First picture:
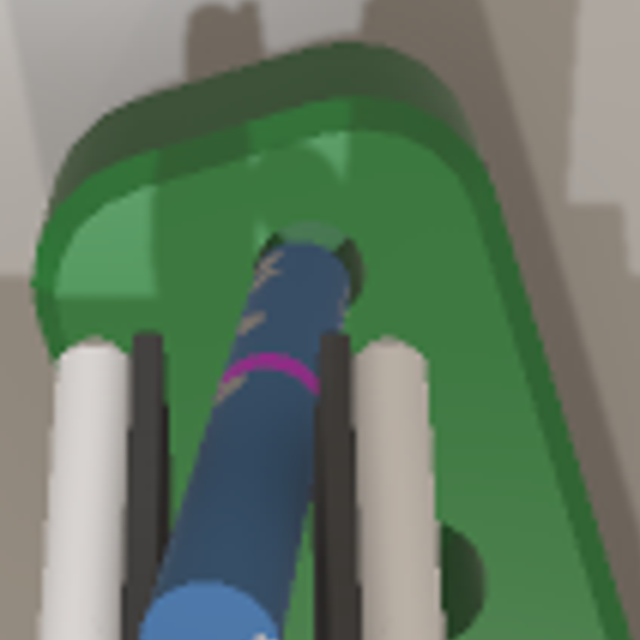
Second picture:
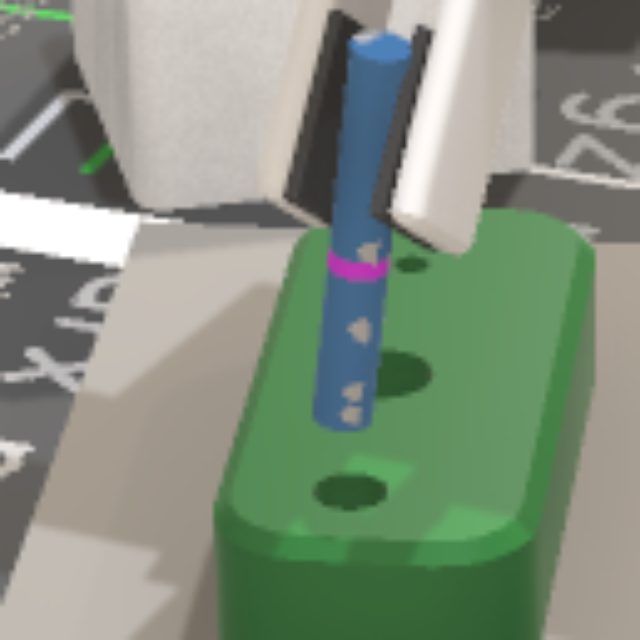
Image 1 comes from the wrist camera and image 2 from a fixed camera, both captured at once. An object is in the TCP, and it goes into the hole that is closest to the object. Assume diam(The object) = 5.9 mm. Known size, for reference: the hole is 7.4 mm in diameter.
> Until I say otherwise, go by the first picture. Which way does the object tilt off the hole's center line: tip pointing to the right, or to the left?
Right

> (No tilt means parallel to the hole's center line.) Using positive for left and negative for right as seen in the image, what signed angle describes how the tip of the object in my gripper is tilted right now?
-7°

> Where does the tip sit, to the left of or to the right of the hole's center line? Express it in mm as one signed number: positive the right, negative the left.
-0.6

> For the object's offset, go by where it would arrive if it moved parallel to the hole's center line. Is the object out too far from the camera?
No

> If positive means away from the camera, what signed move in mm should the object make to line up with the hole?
+3.3 mm
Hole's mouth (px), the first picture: [309, 273]
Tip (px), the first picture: [301, 286]
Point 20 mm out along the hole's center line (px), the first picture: [320, 404]
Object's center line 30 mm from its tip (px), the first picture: [240, 525]
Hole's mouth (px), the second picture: [350, 491]
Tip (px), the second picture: [342, 416]
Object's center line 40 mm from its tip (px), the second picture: [381, 49]
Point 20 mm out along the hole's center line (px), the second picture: [346, 309]
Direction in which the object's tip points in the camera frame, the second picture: [-0.11, 0.83, 0.55]
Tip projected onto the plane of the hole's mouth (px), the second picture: [344, 508]
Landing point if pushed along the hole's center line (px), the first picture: [297, 228]

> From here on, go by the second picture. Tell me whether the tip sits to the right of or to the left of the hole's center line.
Left
